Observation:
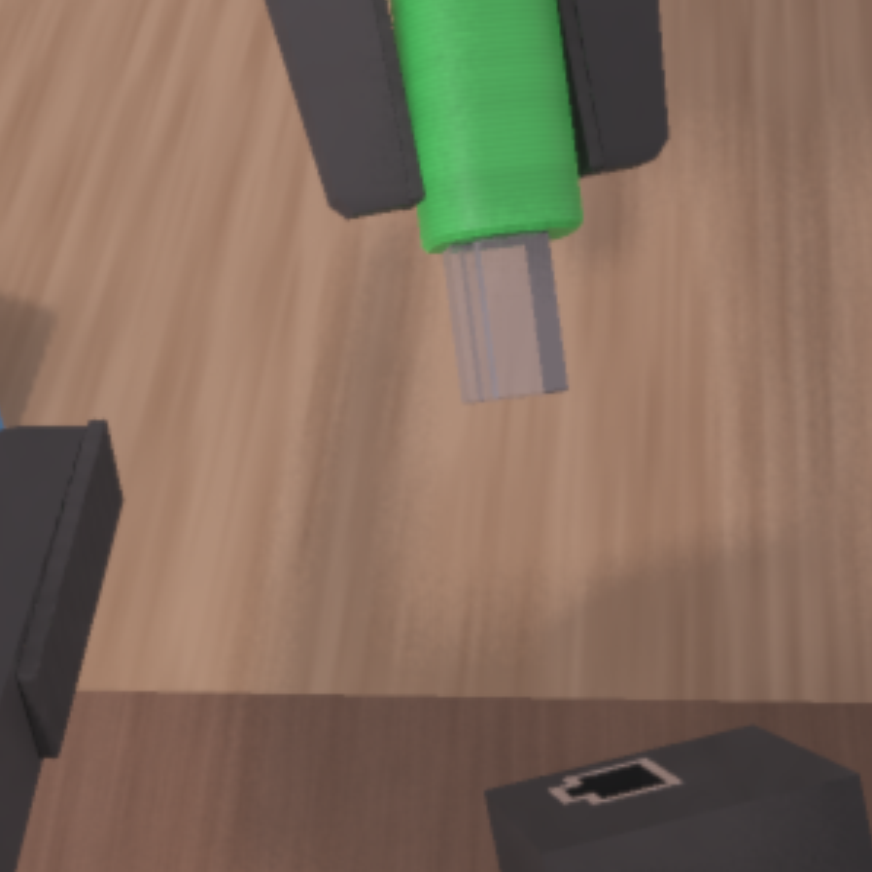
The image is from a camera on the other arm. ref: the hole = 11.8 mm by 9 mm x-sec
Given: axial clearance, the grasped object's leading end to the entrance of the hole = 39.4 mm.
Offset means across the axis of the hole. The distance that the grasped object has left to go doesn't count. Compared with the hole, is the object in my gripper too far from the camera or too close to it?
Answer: It's too close to the camera.
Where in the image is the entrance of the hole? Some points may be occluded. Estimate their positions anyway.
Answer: (620, 780)
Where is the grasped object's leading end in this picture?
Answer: (522, 397)
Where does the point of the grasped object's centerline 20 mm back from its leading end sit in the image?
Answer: (495, 188)
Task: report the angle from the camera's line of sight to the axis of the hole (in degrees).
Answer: 77
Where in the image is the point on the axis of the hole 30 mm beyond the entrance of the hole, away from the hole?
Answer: (561, 486)
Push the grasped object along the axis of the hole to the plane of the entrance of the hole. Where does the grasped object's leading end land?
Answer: (603, 797)
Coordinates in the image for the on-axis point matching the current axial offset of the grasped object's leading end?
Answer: (542, 392)
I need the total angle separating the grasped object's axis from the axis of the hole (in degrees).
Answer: 4
